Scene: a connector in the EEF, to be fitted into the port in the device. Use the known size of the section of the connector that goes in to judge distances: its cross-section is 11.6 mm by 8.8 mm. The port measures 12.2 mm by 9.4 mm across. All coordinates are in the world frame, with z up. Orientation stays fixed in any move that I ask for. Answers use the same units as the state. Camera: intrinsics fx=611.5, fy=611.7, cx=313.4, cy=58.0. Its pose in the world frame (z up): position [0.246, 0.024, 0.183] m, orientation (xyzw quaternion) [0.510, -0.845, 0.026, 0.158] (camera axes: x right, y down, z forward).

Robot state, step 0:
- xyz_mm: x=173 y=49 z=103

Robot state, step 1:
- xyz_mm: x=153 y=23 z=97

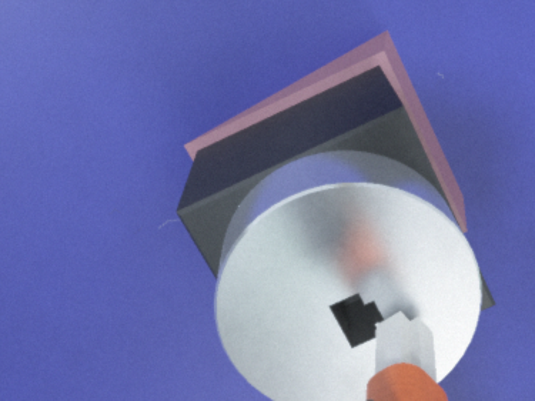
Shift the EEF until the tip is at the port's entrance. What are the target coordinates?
x=160 y=31 z=93
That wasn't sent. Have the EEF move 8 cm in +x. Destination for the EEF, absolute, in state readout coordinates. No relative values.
x=233 y=23 z=97
